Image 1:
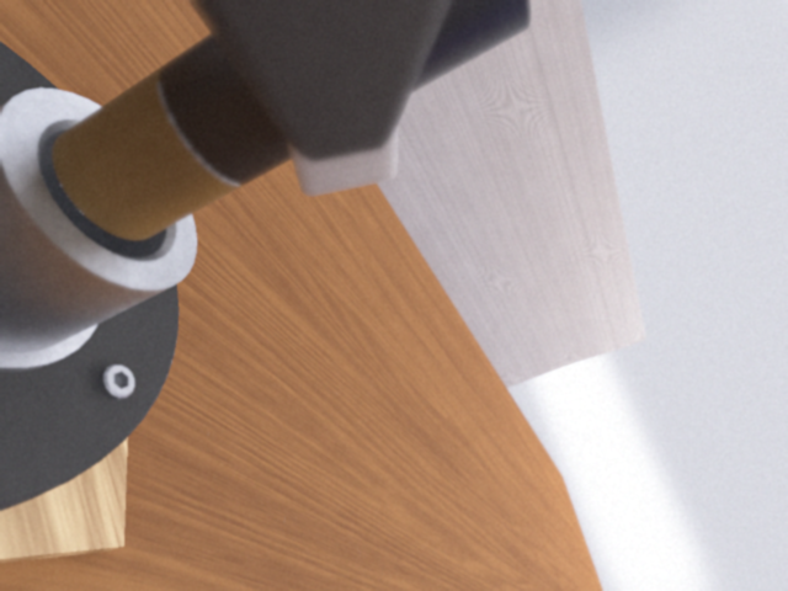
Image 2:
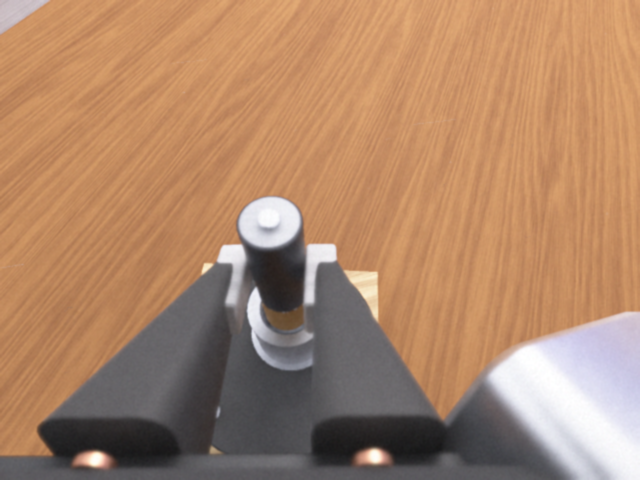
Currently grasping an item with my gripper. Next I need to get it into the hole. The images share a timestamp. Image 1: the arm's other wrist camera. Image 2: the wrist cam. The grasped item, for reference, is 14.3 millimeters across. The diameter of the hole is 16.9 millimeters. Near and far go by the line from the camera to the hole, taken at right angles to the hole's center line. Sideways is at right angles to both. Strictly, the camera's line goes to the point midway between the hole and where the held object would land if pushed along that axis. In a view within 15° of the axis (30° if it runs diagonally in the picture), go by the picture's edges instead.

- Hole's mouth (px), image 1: (116, 191)
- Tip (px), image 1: (110, 187)
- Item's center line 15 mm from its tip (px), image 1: (207, 128)
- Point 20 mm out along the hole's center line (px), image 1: (248, 112)
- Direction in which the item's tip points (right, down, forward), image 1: [-0.89, 0.38, 0.26]
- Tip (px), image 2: (287, 309)
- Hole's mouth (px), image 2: (287, 306)
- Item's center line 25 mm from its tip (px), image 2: (280, 274)
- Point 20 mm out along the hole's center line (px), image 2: (282, 279)
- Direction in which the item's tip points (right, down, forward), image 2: [0.01, 0.53, 0.85]
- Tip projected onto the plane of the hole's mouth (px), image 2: (287, 309)
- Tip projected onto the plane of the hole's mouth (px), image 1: (109, 187)
